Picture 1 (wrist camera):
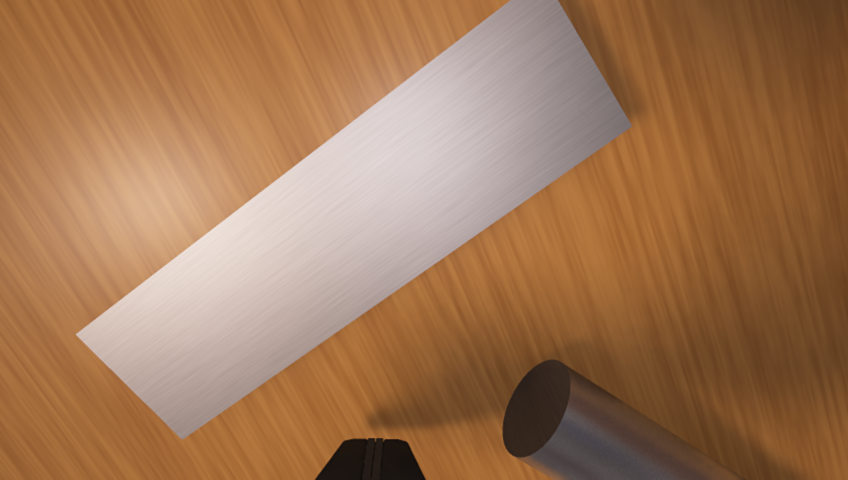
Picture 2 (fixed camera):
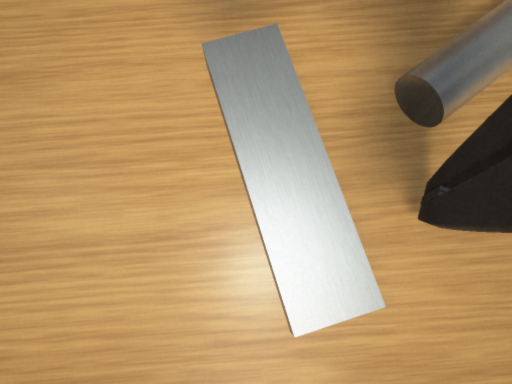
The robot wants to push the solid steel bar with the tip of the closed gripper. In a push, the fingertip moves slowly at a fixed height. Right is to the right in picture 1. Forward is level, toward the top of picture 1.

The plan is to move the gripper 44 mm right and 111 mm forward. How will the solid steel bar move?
It slides, and turns counterclockwise by about 20° (seen from above).

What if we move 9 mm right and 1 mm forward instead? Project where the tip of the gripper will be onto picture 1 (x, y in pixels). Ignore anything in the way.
(403, 443)

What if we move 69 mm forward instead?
(369, 235)

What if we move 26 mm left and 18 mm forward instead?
(291, 397)
